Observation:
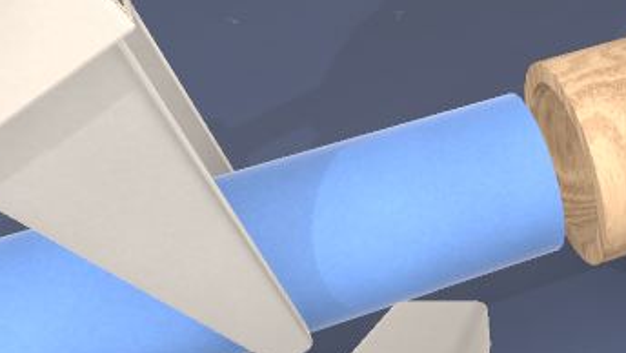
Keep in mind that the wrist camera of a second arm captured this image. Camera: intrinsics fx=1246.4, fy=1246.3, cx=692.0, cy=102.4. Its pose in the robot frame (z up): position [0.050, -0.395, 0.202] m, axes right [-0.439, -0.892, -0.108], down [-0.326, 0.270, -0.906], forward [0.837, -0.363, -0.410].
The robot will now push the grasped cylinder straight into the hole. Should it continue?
Yes. It's lined up and straight, so push it straight in.

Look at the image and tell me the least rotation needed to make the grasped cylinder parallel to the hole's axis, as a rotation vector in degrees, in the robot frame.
[0, 0, 0]

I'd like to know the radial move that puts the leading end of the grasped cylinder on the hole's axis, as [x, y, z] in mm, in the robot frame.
[0.1, 0.0, -0.4]

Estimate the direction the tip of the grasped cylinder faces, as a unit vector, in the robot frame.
[0.00, -1.00, 0.00]

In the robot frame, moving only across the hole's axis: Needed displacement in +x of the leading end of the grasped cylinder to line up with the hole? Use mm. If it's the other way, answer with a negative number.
0.1

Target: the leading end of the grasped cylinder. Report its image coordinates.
(533, 171)

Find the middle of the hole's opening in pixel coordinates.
(563, 164)

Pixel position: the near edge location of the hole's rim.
(585, 157)

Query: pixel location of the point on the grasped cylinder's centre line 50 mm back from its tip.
(226, 266)

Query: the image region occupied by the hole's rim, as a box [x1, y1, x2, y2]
[532, 82, 597, 245]

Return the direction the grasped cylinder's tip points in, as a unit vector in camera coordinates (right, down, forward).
[0.89, -0.27, 0.36]

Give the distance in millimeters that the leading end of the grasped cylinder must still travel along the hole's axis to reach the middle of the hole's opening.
5.4 mm

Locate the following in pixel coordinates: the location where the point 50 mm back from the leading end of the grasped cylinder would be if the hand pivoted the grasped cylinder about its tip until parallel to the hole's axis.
(227, 266)

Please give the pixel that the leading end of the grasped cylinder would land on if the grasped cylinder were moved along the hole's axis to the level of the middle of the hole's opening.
(563, 162)
